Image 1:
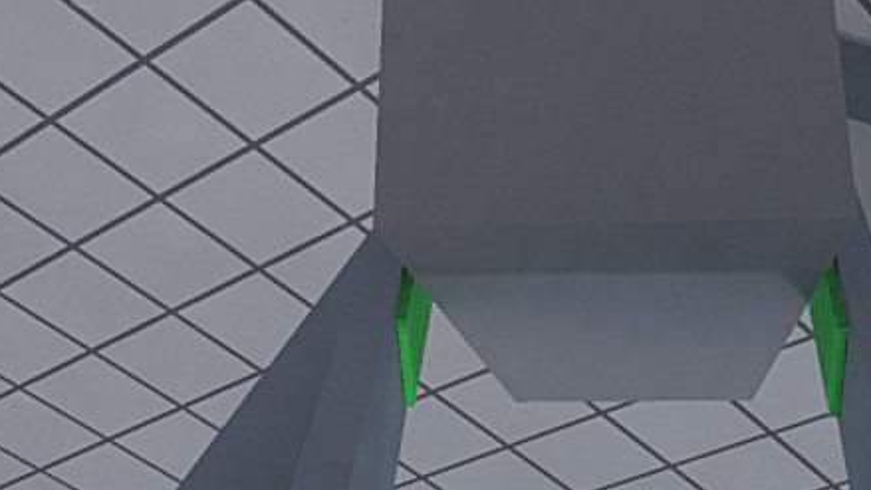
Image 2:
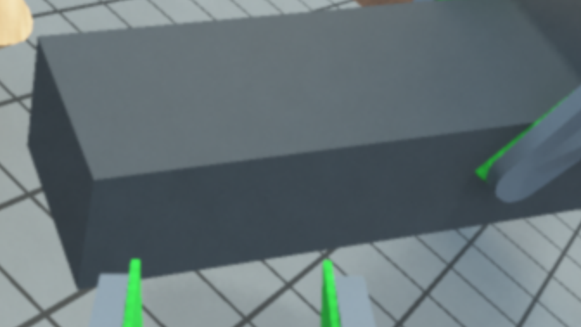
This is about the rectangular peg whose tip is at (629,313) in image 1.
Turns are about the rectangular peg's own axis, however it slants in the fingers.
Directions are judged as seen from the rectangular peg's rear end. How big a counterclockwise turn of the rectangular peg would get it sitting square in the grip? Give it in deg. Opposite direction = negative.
-1.7
